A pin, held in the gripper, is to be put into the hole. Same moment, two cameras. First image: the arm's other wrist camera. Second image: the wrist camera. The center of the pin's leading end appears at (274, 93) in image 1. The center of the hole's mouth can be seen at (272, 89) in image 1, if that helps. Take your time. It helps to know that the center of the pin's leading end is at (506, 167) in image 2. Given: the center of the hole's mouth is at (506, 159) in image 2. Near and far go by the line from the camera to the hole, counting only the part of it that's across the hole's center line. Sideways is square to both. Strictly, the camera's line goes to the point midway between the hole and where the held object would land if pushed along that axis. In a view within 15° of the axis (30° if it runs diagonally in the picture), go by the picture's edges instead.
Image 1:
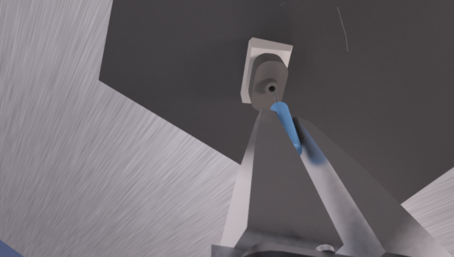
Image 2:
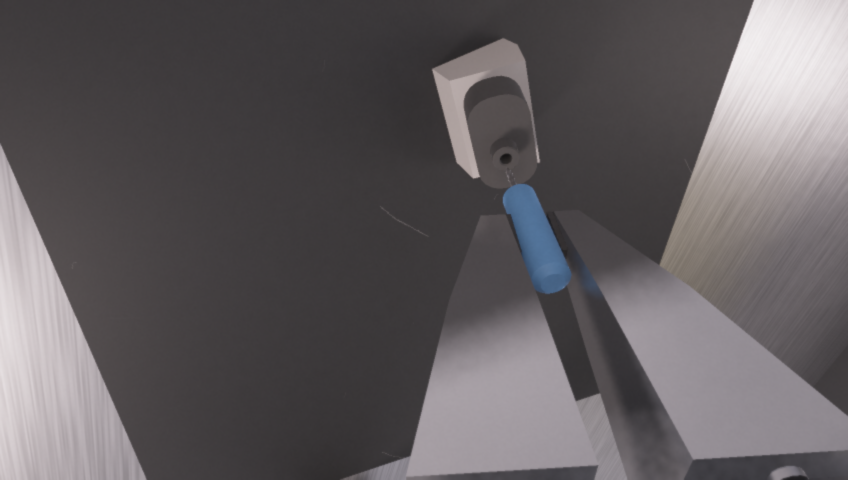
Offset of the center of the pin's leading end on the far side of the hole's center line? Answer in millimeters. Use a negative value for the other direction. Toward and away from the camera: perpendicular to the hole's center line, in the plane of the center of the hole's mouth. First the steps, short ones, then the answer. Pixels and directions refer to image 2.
Image 2: leading end at (506, 167), hole at (506, 159)
Image 1: leading end at (274, 93), hole at (272, 89)
Let g be the gap along the axis, d the offset away from image 2's camera, and s the offset to the right in image 2
s ≈ -0.6 mm
In image 2 it looks 2.8 mm out along the axis: 0.54 g + 0.84 d = 2.8
In image 1 it looks 3.1 mm out along the axis: 0.47 g - 0.78 d - 0.41 s = 3.1
Solving: g = 5.6 mm, d = -0.3 mm
Final answer: -0.3
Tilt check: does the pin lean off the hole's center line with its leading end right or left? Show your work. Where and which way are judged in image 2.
Leading end at (506, 167)
50 mm back along its center line: (542, 256)
If it were straight, that would be at (535, 264)
The difference has a component of 8.9 px right
At about 3.73 px/mm, that's 8.9 / 3.73 = 2.4 mm
Its tail end leans asin(2.4 / 50) = 3° that way, so its leading end points left
Final answer: left
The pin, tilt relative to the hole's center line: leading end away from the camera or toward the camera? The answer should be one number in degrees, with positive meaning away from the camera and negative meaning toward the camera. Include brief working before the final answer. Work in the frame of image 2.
If it were straight, the pin would be seen about 33° from end-on
It's seen about 31° from end-on
Its tail end leans 33 - 31 = 2° toward the camera, so its leading end points away from the camera
Final answer: 2
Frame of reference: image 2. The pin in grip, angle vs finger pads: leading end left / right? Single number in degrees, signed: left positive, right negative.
2
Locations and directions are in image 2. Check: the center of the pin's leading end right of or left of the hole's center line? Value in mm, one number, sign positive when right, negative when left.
-0.6
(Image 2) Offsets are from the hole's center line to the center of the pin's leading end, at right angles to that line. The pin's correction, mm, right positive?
0.6 mm
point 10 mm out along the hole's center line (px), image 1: (274, 95)
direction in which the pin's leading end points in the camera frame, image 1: [-0.01, -0.59, 0.81]
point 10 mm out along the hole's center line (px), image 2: (510, 174)
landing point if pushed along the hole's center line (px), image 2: (504, 159)
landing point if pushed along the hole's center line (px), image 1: (272, 89)
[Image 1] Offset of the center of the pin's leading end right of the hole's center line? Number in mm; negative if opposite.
0.5
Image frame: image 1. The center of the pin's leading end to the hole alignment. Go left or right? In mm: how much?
left, 0.5 mm
